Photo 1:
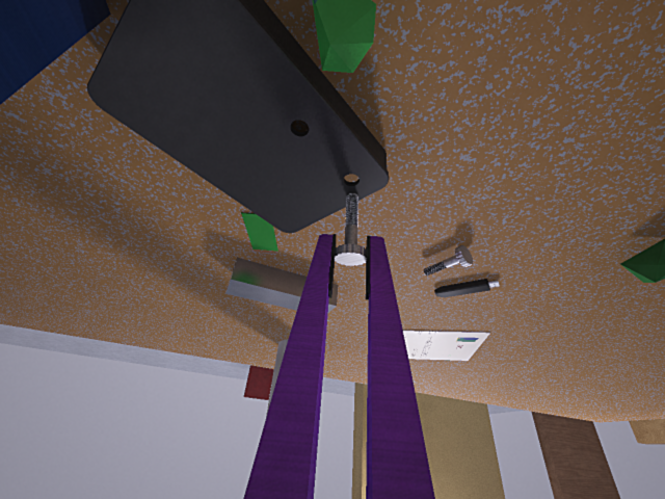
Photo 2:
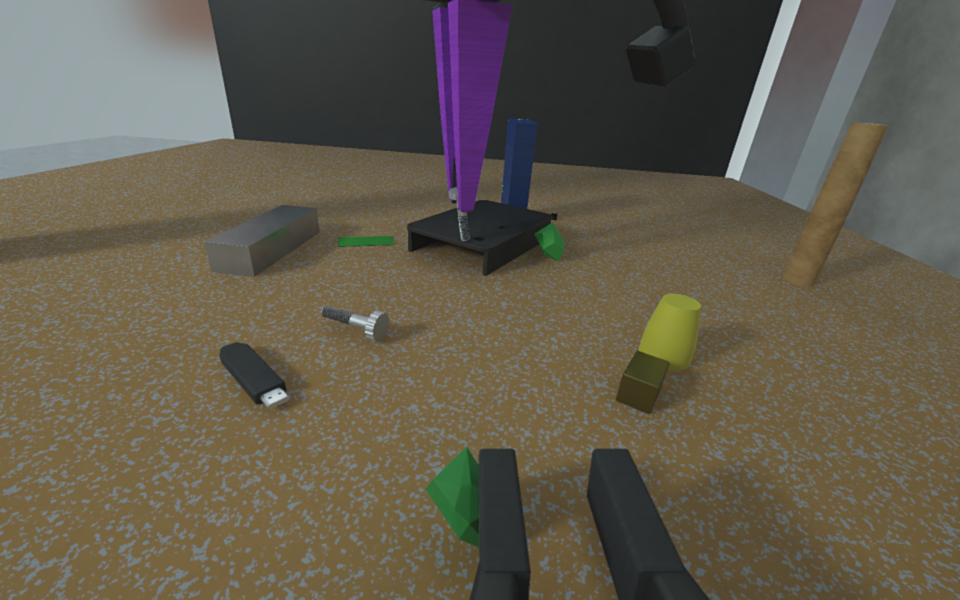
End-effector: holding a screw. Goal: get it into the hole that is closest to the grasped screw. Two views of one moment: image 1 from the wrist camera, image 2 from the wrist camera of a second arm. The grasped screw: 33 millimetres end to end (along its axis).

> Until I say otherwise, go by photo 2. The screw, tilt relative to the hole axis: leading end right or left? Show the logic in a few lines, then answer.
Leading end at [465, 239]
10 mm back along its center line: [463, 224]
If it were straight, that would be at [466, 224]
The difference has a component of 2.3 px left
At about 1.54 px/mm, that's 2.3 / 1.54 = 1.5 mm
Its tail end leans asin(1.5 / 10) = 9° that way, so its leading end points right
Answer: right
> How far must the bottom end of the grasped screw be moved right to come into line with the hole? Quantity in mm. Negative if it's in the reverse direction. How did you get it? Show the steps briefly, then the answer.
Leading end at [465, 239], hole at [479, 238]
Gap along the axis ≈ 0.6 mm
Pushed straight in, it lands at [465, 240]
Its miss has a component of 13.7 px left
Scale that way ≈ 1.5 px/mm
Offset = 13.7 / 1.5 = 9.1 mm
Answer: 9.1
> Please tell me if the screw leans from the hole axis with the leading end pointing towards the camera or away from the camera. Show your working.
Leading end at [465, 239]
10 mm back along its center line: [463, 224]
If it were straight, that would be at [466, 224]
The difference has a component of 0.3 px towards the camera
At about 0.47 px/mm, that's 0.3 / 0.47 = 0.6 mm
Its tail end leans asin(0.6 / 10) = 3° that way, so its leading end points away from the camera
Answer: away
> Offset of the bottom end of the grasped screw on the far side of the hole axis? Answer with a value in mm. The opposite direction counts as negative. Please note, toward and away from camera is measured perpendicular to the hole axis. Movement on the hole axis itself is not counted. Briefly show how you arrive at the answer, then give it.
Photo 2: leading end at [465, 239], hole at [479, 238]
Photo 1: leading end at [352, 196], hole at [351, 180]
Let g be the gap along the axis, d the offset away from photo 2's camera, and s the offset to the right in photo 2
s ≈ -9.1 mm
In photo 2 it looks -0.8 mm out along the axis: 0.94 g + 0.33 d + 0.01 s = -0.8
In photo 1 it looks 0.9 mm across the axis (right is positive): -0.95 d + 0.31 s = 0.9
Solving: g = 0.6 mm, d = -3.9 mm
Answer: -3.9
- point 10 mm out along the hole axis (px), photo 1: [350, 196]
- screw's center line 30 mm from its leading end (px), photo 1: [350, 253]
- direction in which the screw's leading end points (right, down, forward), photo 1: [0.06, -0.90, 0.42]
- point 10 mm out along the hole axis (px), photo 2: [480, 224]
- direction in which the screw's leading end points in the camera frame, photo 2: [0.09, 0.85, 0.52]
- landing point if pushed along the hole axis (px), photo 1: [352, 195]
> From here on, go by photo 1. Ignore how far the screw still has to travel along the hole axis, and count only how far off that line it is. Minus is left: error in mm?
0.9 mm
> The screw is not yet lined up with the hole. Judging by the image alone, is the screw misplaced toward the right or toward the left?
Toward the right
